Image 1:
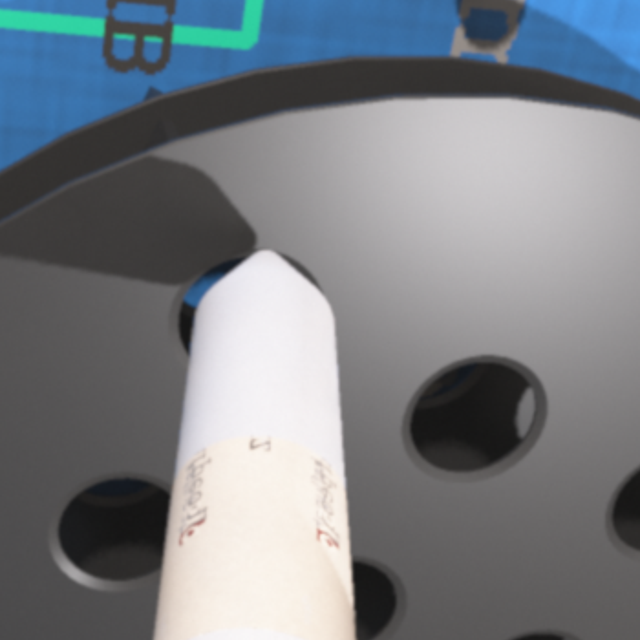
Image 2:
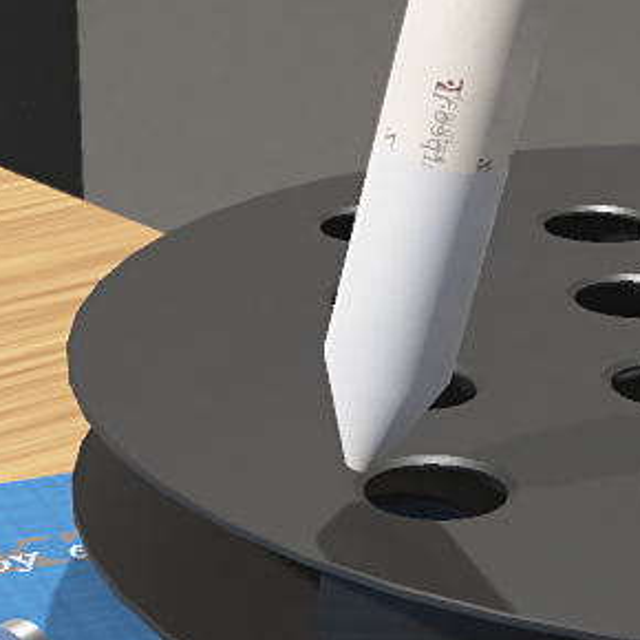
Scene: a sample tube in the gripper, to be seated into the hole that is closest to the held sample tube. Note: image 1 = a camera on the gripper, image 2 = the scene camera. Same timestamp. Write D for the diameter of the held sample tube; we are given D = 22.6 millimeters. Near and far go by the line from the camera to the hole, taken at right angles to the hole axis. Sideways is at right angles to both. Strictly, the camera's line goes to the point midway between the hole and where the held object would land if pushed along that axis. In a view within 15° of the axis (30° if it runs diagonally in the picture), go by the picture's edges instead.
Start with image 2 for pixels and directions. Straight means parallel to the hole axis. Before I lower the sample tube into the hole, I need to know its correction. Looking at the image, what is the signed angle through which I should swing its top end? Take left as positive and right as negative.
12°

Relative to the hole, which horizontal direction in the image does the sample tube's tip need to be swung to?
Right

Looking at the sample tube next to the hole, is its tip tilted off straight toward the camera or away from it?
Its tip is tilted off away from the camera.

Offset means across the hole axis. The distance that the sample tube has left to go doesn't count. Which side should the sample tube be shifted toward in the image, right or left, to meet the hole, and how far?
Right, 13.4 mm

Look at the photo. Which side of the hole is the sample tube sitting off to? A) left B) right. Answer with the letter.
A

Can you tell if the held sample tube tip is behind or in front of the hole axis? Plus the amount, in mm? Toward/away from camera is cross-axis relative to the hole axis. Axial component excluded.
6.6 mm in front

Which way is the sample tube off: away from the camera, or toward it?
toward
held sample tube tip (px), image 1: (265, 264)
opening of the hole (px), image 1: (247, 322)
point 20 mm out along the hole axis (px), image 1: (266, 374)
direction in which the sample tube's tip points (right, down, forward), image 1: [0.09, -0.55, 0.83]
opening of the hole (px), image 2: (435, 486)
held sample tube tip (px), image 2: (361, 464)
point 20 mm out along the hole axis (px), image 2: (439, 382)
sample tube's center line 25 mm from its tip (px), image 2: (393, 338)
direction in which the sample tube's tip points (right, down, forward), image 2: [-0.22, 0.83, 0.52]
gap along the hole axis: 6.7 mm
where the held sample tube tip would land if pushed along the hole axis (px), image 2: (360, 499)
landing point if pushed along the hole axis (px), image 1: (259, 249)
